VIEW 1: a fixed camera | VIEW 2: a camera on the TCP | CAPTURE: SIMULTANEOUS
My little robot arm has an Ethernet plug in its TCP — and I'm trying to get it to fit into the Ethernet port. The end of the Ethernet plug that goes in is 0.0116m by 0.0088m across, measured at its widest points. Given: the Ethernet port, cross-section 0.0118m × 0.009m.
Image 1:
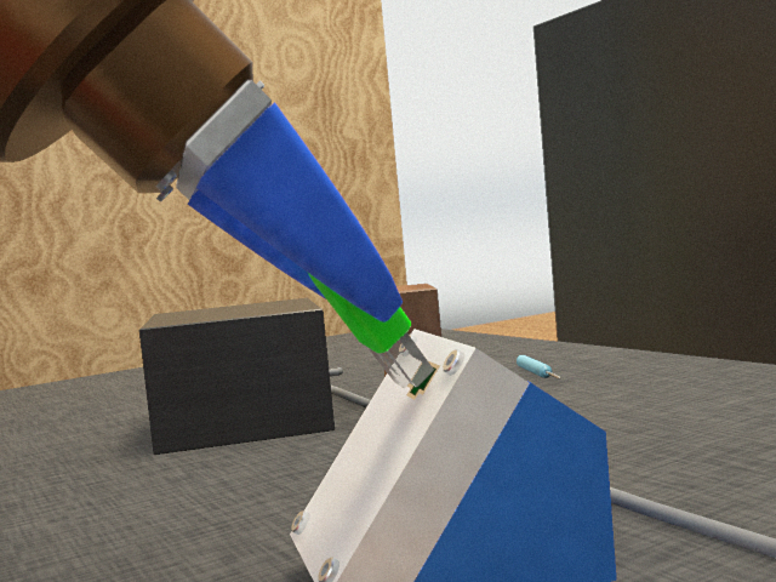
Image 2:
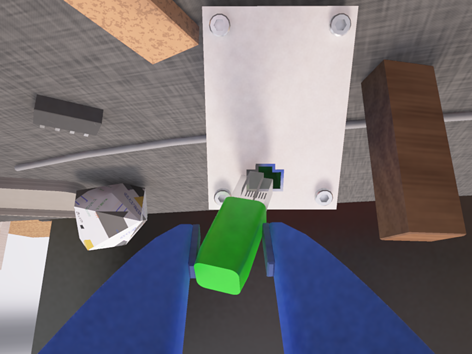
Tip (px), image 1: x=414, y=371
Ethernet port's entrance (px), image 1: x=423, y=376
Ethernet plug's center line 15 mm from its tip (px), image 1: x=385, y=333
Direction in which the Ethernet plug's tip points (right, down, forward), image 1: [0.51, 0.71, 0.50]
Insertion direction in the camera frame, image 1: [0.81, 0.53, 0.26]
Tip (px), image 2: x=257, y=183
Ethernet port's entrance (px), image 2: x=265, y=180
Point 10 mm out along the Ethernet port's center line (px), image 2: x=267, y=191
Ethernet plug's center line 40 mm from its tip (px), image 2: x=220, y=270
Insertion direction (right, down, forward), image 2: [0.00, -0.36, 0.93]
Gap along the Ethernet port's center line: 4.1 mm
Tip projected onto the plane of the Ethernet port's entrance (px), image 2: x=256, y=179
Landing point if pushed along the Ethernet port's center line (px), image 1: x=426, y=379
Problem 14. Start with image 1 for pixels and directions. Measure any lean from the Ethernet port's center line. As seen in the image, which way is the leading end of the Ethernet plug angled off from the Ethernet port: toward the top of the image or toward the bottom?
bottom
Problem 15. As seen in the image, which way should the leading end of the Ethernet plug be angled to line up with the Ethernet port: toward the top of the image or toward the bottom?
top
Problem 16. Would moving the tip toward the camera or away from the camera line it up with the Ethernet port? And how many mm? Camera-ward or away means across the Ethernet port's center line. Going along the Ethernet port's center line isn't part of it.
Away, 3.2 mm
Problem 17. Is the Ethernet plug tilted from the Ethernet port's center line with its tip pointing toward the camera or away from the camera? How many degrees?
Away, 17°
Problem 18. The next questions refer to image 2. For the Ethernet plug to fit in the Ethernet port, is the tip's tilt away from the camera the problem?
No
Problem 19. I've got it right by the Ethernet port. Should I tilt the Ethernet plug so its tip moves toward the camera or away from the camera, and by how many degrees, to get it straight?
Tip away from the camera, 14°
